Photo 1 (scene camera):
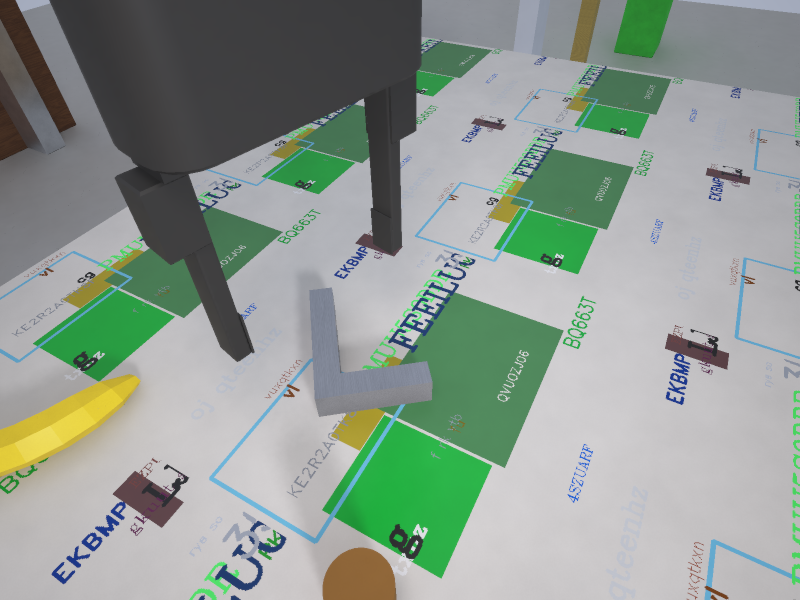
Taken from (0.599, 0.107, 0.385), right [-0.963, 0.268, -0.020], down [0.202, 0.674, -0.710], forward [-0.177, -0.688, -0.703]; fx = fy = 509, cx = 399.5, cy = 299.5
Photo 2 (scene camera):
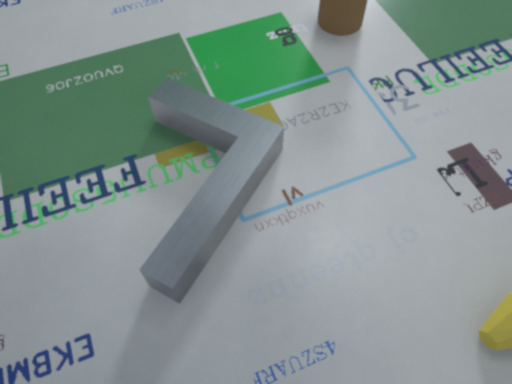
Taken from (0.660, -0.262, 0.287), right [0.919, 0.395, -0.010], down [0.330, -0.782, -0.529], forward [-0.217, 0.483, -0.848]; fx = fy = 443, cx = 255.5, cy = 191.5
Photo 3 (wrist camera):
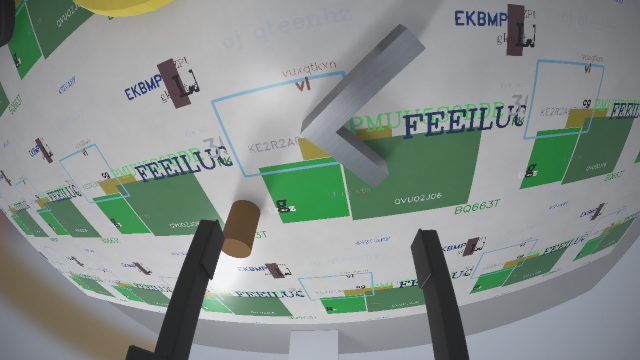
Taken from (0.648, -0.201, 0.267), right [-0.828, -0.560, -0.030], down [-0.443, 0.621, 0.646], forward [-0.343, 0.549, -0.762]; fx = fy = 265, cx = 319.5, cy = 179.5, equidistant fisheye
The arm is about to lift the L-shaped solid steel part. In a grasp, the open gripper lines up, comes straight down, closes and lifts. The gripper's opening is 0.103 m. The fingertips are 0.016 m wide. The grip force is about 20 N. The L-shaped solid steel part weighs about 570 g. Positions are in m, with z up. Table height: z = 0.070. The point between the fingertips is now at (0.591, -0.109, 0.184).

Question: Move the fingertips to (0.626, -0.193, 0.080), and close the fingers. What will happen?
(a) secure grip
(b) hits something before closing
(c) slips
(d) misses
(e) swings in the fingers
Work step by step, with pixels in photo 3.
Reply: Open fingertips: (273, 18) and (422, 29)
Their height above the table: 0.010 m
Way in: clear.
The fingers overlap it by 0.012 m from their tips.
They meet a corner or a slope.
That's too steep for friction to hold.
Answer: c
